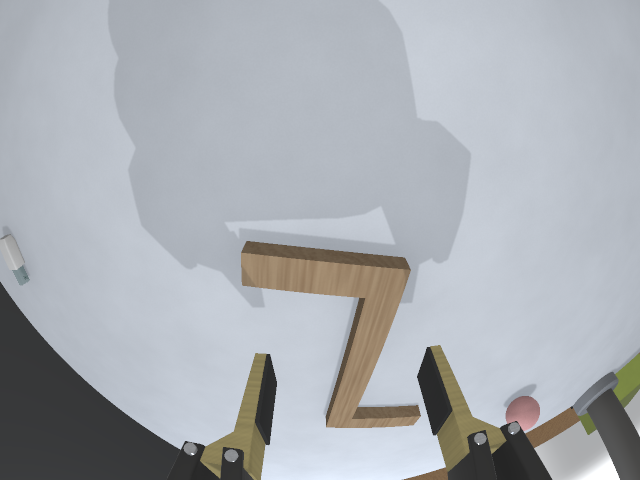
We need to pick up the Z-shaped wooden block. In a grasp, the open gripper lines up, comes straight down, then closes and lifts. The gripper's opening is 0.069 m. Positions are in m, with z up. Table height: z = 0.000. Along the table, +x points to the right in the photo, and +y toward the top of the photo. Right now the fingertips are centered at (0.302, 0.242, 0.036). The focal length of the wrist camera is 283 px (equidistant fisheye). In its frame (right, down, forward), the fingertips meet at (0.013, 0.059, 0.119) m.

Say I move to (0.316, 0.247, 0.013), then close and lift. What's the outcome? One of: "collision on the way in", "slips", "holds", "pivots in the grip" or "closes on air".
closes on air

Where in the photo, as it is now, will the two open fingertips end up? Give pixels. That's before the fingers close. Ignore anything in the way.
(306, 329) and (437, 321)

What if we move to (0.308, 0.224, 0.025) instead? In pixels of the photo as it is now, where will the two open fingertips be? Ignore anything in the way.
(290, 374) and (418, 367)

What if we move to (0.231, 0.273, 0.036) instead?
(120, 309) and (258, 319)

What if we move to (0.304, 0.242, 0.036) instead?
(277, 369) and (424, 362)

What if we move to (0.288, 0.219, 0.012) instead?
(259, 359) and (378, 357)

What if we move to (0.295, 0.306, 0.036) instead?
(235, 249) and (440, 243)

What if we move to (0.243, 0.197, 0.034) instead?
(189, 399) and (299, 409)
